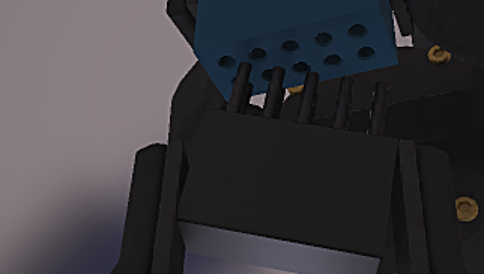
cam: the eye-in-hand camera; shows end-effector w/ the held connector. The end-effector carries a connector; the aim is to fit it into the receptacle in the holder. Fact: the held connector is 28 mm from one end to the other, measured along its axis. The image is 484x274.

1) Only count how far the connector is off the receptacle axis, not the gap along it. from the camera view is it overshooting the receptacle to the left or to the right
to the right
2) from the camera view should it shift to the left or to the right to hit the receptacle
to the left
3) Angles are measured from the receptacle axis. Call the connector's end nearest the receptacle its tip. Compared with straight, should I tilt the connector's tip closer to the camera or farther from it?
Farther from the camera.
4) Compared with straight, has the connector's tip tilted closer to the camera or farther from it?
Closer to the camera.
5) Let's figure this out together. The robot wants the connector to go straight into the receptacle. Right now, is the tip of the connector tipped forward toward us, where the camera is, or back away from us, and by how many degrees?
Forward toward us, 4 degrees.
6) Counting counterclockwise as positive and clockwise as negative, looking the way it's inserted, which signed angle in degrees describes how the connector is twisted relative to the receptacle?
-19°
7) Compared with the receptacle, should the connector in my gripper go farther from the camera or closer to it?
It should go closer to the camera.
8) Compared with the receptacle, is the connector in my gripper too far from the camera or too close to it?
It's too far from the camera.
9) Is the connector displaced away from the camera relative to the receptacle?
Yes
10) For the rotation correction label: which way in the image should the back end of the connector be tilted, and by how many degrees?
Right, 11°
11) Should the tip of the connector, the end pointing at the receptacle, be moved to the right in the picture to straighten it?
No
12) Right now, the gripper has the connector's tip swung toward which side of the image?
Right
